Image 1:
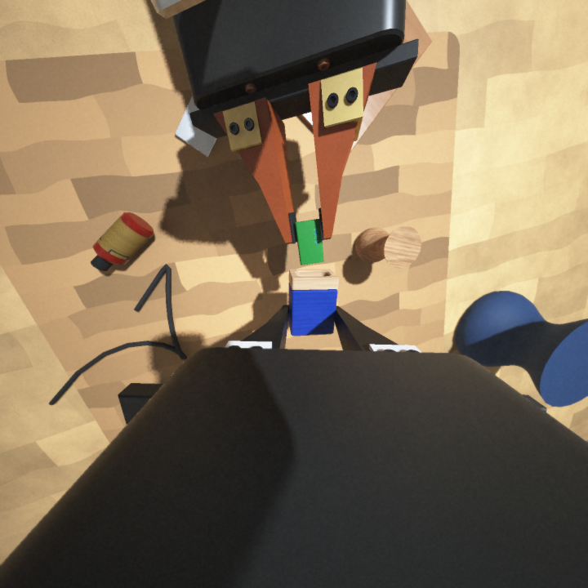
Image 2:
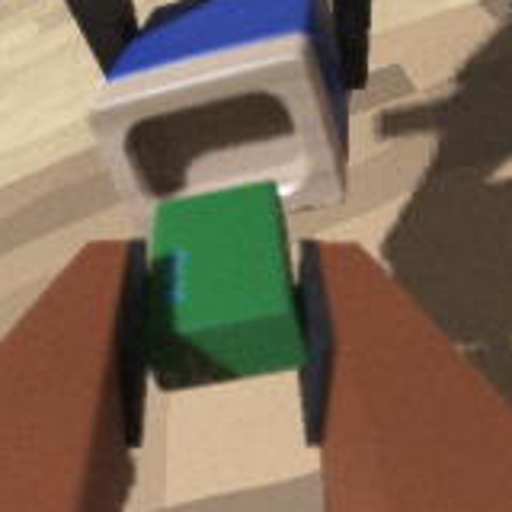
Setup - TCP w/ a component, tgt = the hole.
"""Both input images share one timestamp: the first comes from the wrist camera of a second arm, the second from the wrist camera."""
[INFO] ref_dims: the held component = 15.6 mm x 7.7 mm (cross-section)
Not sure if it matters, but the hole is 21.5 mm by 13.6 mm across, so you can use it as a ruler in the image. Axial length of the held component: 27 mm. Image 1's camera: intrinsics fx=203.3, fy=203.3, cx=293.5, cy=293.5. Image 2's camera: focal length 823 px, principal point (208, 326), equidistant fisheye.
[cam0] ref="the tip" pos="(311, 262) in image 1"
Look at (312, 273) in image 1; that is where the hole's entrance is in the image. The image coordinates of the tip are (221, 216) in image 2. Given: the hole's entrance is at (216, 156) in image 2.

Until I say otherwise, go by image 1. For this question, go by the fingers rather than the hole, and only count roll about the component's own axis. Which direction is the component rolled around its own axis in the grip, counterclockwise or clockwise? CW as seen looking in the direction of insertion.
counterclockwise

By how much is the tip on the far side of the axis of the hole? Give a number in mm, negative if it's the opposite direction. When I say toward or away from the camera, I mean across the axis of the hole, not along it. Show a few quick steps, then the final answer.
Image 1: tip at (311, 262), hole at (312, 273)
Image 2: tip at (221, 216), hole at (216, 156)
Let g be the gap along the axis, d the offset away from image 1's camera, and s the offset to the right in image 1
s ≈ -0.9 mm
In image 1 it looks 7.2 mm out along the axis: 0.97 g + 0.26 d = 7.2
In image 2 it looks 7.1 mm out along the axis: 0.5 g + 0.8 d + 0.32 s = 7.1
Solving: g = 5.9 mm, d = 5.5 mm
Final answer: 5.5

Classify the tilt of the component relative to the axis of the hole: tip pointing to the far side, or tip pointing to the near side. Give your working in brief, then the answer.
If it were straight, the component would be seen about 78° from end-on
It's seen about 77° from end-on
Its back end leans 78 - 77 = 1° to the near side, so its tip points to the far side
Final answer: far side

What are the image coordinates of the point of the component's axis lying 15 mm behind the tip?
(309, 239)

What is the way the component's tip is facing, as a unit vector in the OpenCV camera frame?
[0.14, 0.92, 0.37]

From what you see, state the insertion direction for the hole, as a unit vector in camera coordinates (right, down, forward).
[-0.02, 0.93, 0.36]

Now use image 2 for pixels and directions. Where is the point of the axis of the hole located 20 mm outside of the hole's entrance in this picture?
(188, 245)

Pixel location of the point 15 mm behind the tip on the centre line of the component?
(222, 285)

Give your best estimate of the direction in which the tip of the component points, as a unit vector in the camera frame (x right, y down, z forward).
[0.00, -0.62, 0.79]

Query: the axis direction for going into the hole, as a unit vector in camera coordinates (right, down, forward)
[0.16, -0.65, 0.75]

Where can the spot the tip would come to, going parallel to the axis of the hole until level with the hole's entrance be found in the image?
(227, 192)

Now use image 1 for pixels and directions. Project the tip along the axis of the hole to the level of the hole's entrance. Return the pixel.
(311, 271)
